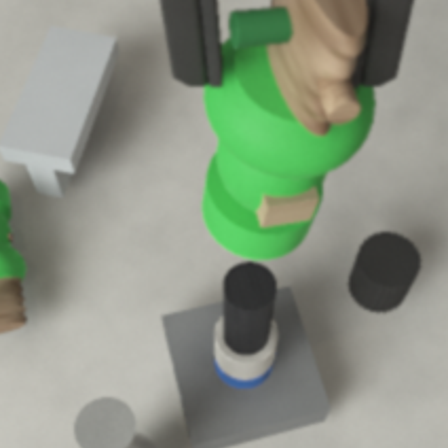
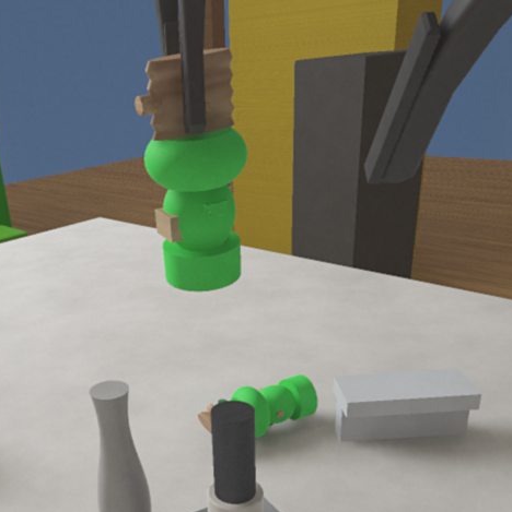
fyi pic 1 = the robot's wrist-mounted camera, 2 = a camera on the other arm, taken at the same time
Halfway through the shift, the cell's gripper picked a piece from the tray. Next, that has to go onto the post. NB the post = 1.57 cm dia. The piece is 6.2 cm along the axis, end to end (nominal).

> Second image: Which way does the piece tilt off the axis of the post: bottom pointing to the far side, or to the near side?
Far side
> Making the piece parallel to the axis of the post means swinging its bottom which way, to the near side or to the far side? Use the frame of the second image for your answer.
Near side
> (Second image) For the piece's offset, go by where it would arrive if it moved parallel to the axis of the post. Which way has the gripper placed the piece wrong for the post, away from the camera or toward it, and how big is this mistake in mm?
Toward the camera, 2 mm.
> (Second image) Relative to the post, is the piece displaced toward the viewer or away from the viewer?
Toward the viewer
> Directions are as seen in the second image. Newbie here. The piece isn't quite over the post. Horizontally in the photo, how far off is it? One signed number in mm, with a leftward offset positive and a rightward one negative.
+8 mm
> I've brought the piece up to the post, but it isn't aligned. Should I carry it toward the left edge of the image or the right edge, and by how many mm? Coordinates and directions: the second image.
The right edge, 8 mm
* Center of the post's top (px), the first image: [249, 285]
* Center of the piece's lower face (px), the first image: [257, 211]
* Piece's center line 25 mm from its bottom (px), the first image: [278, 140]
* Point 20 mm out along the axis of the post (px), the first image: [252, 250]
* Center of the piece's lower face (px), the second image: [203, 275]
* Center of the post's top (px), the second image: [232, 411]
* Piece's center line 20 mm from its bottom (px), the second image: [199, 213]
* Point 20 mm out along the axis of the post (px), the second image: [231, 360]
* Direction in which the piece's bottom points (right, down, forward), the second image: [0.09, 0.82, 0.56]
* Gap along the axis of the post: 51 mm
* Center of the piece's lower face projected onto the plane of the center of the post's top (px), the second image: [210, 414]
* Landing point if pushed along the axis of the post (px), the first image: [249, 311]
